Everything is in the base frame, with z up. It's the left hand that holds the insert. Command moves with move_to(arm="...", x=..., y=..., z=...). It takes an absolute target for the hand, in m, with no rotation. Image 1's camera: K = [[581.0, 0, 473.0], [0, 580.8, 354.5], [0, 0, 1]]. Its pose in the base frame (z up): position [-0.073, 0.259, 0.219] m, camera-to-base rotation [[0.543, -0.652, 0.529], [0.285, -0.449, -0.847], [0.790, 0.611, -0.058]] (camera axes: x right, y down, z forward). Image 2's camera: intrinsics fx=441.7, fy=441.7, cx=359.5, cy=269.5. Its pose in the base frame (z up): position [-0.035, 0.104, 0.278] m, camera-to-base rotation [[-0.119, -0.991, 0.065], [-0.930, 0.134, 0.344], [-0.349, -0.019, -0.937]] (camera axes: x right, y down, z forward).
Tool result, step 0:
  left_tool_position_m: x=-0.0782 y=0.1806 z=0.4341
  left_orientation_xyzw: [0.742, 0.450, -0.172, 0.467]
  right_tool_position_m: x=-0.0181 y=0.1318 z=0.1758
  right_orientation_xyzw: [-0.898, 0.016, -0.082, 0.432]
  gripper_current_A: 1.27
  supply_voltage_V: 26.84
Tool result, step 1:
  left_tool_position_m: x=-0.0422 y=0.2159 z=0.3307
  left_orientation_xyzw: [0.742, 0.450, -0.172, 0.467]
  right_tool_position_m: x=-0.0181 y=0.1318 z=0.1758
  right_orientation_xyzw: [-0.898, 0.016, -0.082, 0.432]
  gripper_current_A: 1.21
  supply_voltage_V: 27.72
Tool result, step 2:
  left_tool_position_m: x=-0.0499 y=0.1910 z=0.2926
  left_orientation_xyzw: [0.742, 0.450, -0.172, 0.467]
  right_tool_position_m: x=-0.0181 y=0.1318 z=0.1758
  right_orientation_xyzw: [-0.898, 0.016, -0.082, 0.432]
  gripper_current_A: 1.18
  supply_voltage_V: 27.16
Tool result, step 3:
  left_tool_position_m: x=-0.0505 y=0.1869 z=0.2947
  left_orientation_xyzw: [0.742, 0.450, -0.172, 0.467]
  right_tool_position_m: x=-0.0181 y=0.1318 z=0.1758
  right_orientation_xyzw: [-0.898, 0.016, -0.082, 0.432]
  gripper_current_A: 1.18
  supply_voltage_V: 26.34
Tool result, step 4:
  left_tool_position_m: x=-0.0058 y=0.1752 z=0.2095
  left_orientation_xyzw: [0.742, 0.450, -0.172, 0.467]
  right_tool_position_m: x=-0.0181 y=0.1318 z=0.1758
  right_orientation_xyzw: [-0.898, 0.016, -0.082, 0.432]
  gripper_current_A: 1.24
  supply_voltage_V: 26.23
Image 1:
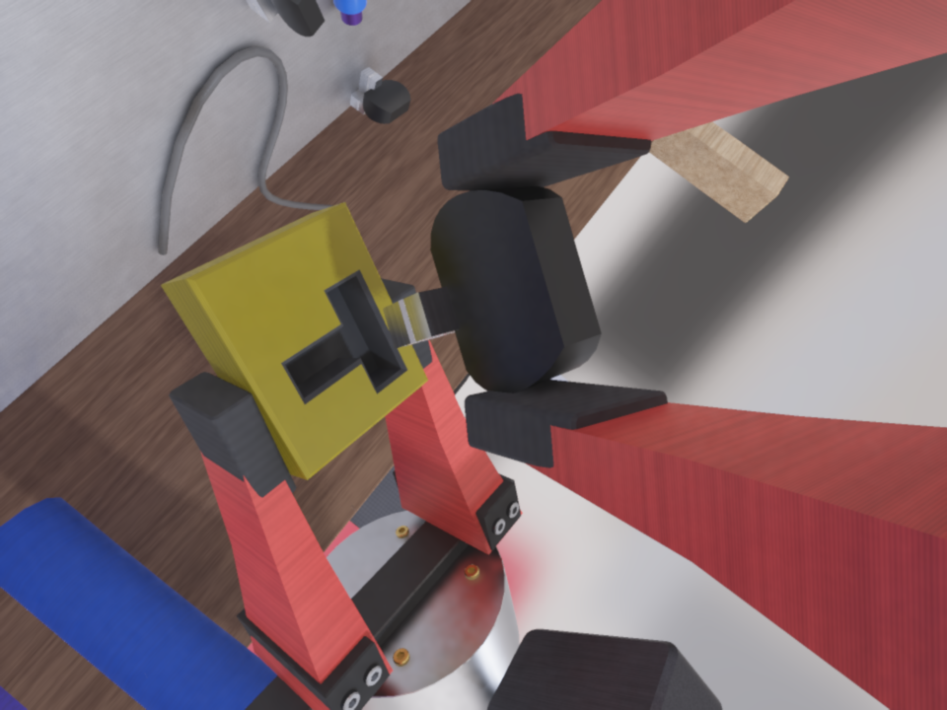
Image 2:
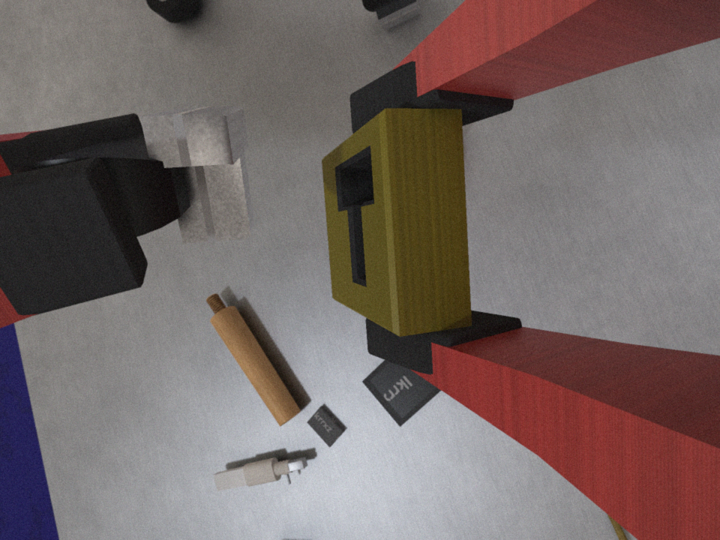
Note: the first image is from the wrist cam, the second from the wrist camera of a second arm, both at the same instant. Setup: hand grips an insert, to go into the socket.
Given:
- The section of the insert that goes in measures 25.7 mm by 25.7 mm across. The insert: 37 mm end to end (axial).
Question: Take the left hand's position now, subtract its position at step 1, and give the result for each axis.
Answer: x=0.0364 y=-0.0407 z=-0.1212
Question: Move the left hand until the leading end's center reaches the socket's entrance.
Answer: move_to(arm="left", x=-0.0174, y=0.1573, z=0.1956)
